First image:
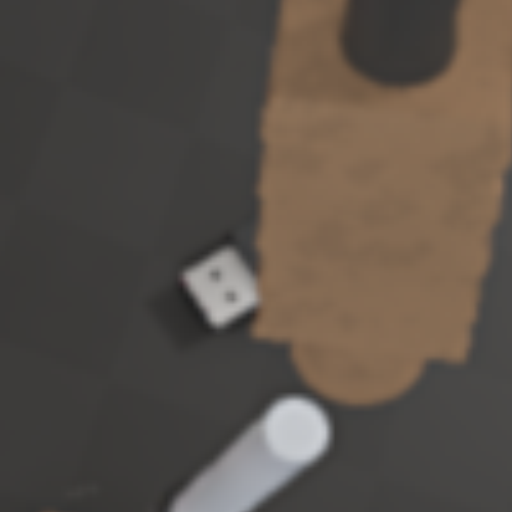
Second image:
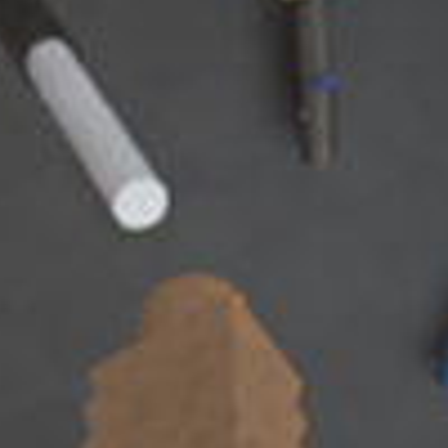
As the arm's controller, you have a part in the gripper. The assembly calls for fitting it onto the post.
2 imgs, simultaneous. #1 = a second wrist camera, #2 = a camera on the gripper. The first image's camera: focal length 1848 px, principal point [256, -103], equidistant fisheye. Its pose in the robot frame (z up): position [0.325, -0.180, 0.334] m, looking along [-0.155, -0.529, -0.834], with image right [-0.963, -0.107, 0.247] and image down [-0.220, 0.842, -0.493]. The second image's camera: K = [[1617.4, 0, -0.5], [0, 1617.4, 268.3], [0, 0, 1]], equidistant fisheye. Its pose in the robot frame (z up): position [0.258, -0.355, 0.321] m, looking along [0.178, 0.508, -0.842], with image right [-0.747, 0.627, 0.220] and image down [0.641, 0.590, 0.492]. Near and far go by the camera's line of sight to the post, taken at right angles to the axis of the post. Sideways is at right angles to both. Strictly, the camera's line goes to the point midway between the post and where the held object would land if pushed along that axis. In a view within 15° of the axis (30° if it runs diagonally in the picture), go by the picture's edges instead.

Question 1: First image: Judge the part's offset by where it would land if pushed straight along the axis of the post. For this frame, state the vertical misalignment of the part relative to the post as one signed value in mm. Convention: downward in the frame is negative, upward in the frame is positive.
+1.3 mm

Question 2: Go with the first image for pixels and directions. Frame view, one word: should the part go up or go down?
down

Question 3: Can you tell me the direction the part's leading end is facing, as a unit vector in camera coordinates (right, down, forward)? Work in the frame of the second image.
[0.10, -0.50, 0.86]

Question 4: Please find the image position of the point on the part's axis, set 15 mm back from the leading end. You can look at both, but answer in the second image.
[195, 391]

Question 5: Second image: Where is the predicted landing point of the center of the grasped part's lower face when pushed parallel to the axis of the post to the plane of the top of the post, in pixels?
[125, 208]

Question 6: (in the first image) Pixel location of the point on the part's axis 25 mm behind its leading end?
[377, 203]

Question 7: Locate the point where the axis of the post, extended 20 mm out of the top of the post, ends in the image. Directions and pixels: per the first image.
[348, 384]

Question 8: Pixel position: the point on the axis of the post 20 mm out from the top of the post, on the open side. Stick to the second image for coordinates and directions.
[187, 277]

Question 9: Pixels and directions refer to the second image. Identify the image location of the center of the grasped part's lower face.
[195, 321]

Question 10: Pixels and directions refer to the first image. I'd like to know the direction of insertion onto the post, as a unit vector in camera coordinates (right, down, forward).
[-0.25, 0.49, 0.83]

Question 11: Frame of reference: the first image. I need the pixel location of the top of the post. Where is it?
[296, 430]

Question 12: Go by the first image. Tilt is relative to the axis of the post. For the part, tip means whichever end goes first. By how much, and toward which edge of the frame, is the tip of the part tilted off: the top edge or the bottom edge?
13° toward the bottom edge

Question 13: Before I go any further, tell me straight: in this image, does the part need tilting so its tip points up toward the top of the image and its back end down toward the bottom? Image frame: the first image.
Yes

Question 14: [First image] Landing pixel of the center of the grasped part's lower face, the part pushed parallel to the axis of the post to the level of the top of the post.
[280, 418]

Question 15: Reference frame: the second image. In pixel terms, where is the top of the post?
[140, 203]

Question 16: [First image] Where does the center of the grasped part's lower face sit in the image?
[358, 346]

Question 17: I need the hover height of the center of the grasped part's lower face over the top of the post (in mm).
29.5 mm

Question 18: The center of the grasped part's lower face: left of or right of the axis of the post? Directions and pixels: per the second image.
Left

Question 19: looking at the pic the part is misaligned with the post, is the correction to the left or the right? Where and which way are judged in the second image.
to the right
